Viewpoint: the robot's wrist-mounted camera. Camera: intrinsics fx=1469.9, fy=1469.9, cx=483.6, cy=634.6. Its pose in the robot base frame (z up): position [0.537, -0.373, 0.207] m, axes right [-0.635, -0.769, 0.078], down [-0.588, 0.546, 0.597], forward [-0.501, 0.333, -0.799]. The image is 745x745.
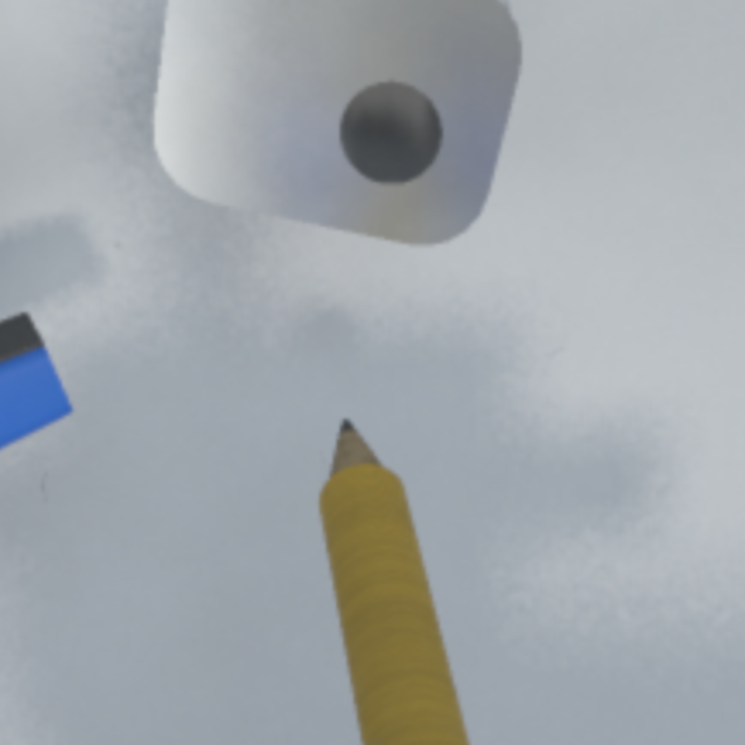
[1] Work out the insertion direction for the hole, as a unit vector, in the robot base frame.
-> [0.00, 0.00, -1.00]
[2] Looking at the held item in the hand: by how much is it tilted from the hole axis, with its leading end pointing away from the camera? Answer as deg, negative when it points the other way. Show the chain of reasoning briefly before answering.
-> If it were straight, the held item would be seen about 28° from end-on
It's seen about 36° from end-on
Its back end leans 36 - 28 = 8° farther from the camera, so its leading end points closer to the camera
Final answer: -8
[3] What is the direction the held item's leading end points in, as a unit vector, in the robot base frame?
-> [0.17, 0.01, -0.99]
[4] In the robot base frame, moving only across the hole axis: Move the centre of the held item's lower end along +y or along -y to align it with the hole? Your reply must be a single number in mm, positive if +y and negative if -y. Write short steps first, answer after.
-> Move right ≈ 6.3 mm, along [-0.65, -0.76, 0.00]
Move farther from the camera ≈ -30.9 mm, along [-0.76, 0.65, 0.00]
y: 6.3 × -0.76 + -30.9 × 0.65 = -24.9 mm
Final answer: -24.9
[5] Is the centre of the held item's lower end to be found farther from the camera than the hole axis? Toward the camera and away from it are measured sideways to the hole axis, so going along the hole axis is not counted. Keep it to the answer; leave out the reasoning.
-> Yes
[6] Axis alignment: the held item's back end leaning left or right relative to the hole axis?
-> Right
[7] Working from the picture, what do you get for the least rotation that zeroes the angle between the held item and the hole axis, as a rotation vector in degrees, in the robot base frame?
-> [-1, 10, 0]
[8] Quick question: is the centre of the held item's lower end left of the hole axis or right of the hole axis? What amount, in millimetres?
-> Left, 6.3 mm
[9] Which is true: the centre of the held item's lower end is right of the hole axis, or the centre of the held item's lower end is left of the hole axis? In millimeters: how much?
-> Left, 6.3 mm
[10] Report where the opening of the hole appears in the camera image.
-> [391, 134]
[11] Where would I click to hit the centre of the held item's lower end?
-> [345, 422]
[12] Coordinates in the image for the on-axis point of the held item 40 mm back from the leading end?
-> [396, 656]
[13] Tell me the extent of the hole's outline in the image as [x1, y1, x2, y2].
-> [339, 81, 441, 184]
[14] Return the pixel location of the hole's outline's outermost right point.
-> [442, 133]
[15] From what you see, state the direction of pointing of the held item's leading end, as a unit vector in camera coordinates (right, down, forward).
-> [-0.19, -0.68, 0.71]
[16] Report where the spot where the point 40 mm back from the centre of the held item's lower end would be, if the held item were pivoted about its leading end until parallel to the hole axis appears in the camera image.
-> [346, 622]
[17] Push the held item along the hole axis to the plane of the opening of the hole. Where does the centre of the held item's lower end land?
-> [345, 388]
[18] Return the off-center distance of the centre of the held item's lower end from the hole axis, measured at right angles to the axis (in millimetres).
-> 31.5 mm
